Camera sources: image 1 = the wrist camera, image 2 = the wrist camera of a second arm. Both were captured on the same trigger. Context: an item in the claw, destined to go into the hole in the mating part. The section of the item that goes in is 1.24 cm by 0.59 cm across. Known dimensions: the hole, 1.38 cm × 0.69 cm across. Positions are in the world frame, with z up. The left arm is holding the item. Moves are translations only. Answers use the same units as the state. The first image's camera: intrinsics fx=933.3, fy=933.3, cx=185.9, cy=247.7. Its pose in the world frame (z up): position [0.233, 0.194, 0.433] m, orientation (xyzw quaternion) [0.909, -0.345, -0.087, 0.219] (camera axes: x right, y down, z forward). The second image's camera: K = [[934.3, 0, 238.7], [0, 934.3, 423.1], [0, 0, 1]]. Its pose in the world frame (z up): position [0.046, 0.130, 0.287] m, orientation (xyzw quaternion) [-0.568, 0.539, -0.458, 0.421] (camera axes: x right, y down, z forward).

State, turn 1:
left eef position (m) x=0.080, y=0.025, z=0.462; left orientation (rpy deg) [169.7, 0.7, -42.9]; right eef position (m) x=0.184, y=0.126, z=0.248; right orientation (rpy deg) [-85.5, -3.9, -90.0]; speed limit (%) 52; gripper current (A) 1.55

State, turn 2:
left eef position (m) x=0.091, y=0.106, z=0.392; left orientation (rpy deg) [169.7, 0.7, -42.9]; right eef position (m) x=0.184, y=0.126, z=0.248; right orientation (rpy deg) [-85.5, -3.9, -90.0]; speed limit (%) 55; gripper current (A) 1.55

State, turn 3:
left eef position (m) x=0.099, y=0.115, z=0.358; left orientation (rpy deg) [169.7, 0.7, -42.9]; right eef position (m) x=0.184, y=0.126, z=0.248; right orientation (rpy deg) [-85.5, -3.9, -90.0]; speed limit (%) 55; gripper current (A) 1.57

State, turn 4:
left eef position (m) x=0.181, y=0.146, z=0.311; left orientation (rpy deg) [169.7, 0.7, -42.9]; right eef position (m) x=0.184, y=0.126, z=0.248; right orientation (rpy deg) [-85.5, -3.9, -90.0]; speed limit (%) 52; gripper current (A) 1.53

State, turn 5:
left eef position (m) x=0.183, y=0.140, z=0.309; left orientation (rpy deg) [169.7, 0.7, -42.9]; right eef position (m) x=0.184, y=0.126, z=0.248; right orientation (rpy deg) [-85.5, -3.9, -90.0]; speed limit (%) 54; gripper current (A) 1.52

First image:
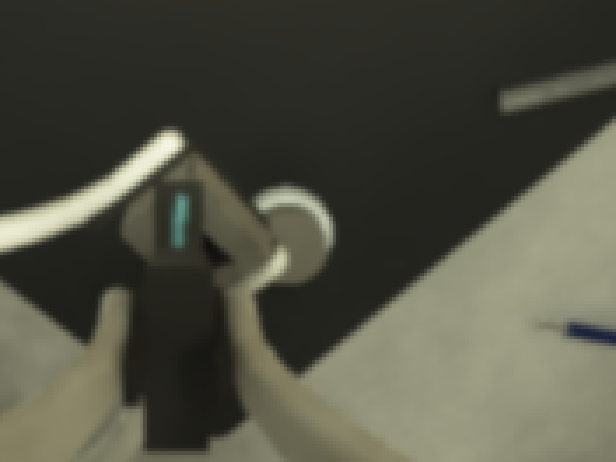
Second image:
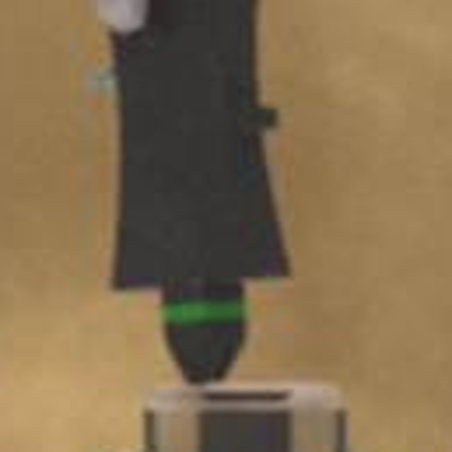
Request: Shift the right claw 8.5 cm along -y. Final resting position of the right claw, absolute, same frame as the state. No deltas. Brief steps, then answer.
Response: Now at x=0.184, y=0.126, z=0.248
Move by x=0.000, y=-0.085, z=0.000
x: 0.184 + 0.000 = 0.184
y: 0.126 - 0.085 = 0.041
z: 0.248 + 0.000 = 0.248
=> x=0.184, y=0.041, z=0.248
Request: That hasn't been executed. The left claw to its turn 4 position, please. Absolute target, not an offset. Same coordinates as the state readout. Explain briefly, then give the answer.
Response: Now at x=0.183, y=0.140, z=0.309
Move by x=-0.002, y=0.006, z=0.002
x: 0.183 - 0.002 = 0.181
y: 0.140 + 0.006 = 0.146
z: 0.309 + 0.002 = 0.311
=> x=0.181, y=0.146, z=0.311
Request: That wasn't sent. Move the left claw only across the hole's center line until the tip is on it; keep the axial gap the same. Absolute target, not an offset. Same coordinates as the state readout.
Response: x=0.183, y=0.134, z=0.309
